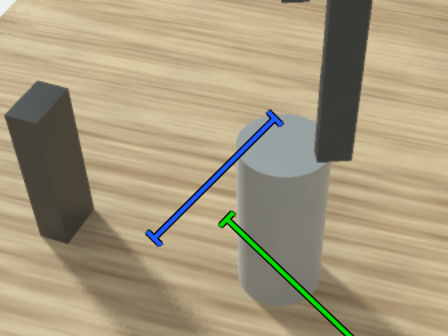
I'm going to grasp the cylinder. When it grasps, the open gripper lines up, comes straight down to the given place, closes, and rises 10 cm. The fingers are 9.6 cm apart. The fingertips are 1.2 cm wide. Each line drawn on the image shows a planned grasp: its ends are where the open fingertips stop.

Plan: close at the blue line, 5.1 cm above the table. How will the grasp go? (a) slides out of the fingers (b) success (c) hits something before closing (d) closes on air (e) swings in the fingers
d
